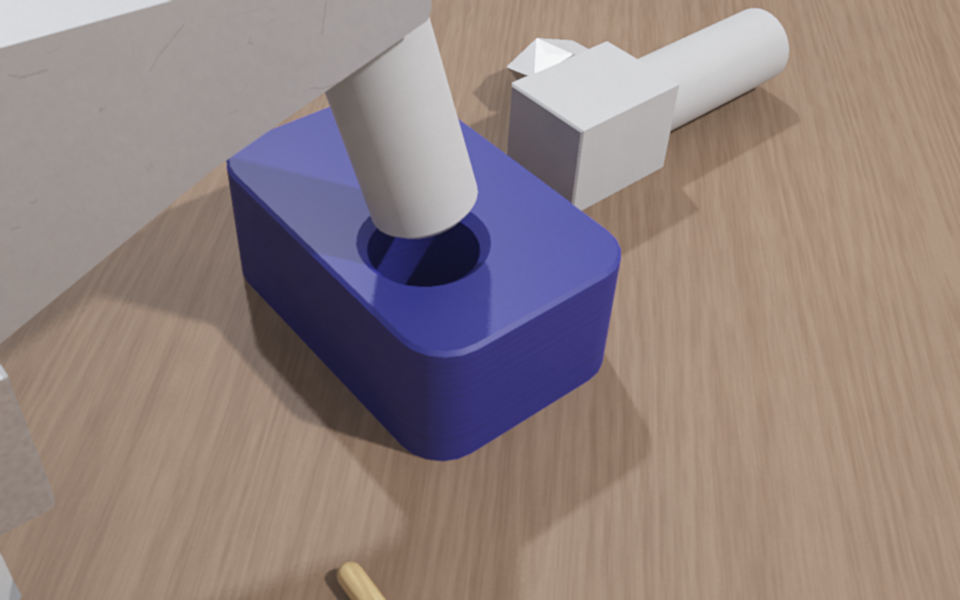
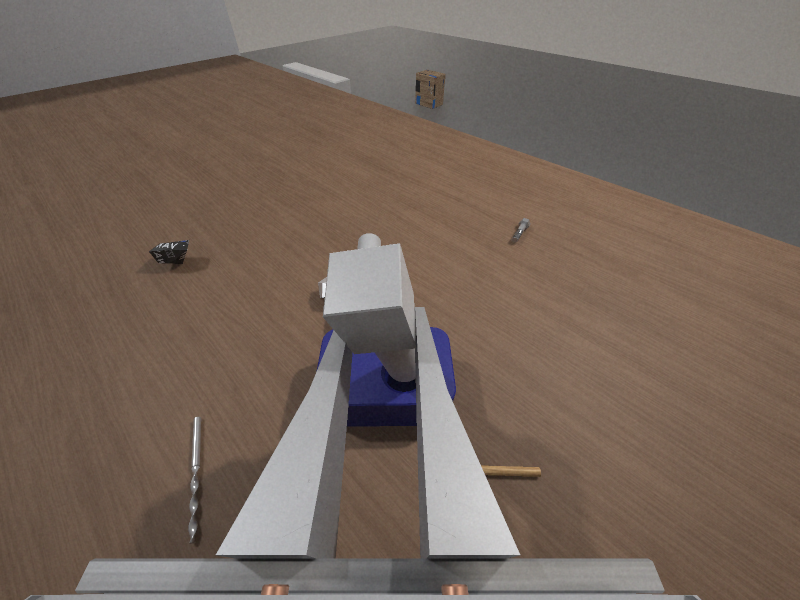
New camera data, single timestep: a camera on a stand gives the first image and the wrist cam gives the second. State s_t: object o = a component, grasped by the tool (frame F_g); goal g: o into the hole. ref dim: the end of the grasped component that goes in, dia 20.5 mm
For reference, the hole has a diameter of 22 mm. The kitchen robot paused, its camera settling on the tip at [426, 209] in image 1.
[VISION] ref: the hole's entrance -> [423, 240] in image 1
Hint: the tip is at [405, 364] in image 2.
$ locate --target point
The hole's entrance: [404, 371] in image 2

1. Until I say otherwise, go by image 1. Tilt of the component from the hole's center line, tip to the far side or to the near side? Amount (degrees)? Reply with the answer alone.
2° to the near side

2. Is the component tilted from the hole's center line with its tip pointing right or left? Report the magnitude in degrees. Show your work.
Tip at [426, 209]
30 mm back along its center line: [381, 72]
If it were straight, that would be at [427, 70]
The difference has a component of 46.2 px left
At about 5.95 px/mm, that's 46.2 / 5.95 = 7.8 mm
Its top leans asin(7.8 / 30) = 15° that way, so its tip points right
=> 15° right

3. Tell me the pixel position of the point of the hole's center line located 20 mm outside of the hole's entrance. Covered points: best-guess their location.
[424, 156]

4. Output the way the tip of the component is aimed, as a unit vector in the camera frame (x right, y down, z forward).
[0.22, 0.72, 0.66]

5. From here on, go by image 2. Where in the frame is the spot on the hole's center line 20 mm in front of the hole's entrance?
[404, 352]

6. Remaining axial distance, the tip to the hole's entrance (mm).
8.2 mm

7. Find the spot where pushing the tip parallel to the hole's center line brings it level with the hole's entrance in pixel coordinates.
[405, 371]

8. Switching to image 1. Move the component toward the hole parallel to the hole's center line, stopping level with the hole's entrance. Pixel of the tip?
[426, 242]

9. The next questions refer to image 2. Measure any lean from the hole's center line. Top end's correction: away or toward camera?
away
